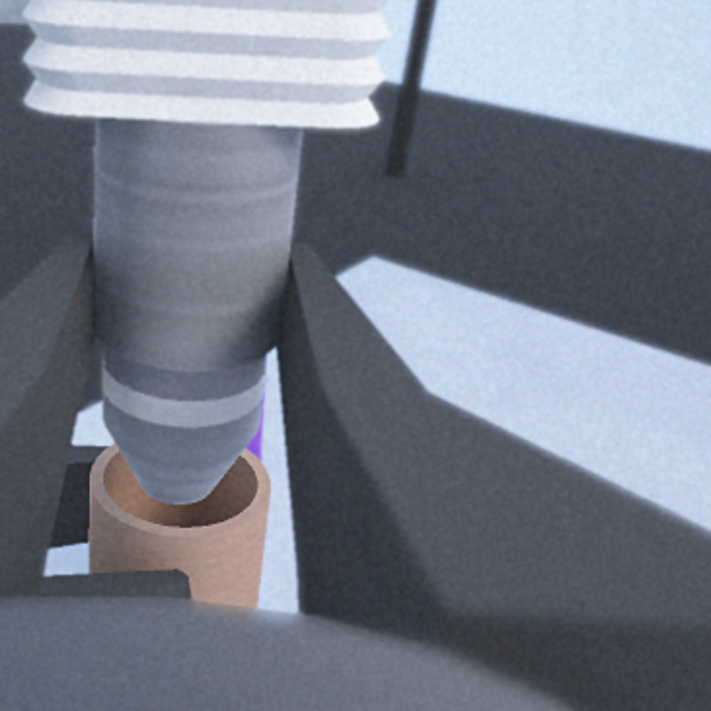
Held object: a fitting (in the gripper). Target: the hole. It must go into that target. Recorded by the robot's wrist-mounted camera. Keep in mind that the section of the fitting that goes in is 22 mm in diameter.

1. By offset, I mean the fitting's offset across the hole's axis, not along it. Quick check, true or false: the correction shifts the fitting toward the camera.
False
